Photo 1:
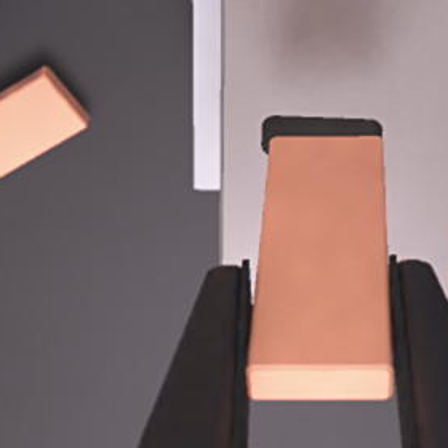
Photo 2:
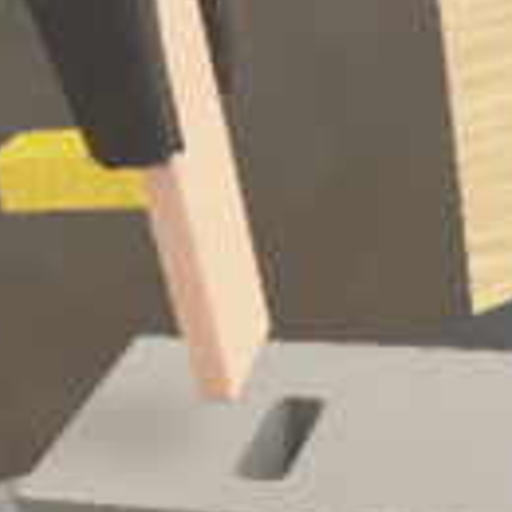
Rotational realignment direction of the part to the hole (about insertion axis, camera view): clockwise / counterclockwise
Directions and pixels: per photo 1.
clockwise
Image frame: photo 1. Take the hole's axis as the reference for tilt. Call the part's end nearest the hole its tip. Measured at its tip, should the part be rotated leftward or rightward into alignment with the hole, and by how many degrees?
Leftward, 2°
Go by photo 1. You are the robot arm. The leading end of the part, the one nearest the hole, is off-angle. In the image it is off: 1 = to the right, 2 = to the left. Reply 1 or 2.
1
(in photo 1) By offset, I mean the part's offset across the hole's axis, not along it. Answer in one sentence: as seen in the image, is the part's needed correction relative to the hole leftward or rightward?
Its needed correction is leftward.
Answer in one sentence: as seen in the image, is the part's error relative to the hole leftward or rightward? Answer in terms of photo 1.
Its error is rightward.
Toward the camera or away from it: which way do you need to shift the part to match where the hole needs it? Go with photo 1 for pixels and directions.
Away
